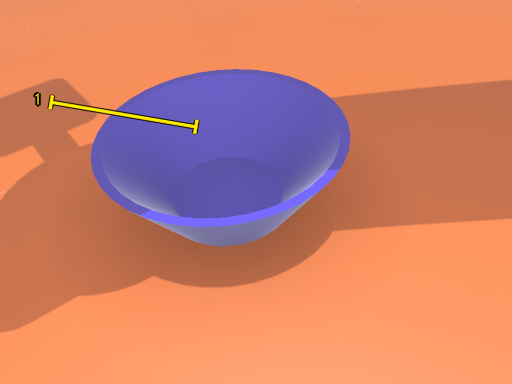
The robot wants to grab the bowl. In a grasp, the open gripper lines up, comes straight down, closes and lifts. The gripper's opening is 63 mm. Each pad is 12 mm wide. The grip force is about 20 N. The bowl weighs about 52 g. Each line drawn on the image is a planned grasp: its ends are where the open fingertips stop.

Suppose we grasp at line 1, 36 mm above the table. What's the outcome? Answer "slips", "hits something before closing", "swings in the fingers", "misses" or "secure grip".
misses
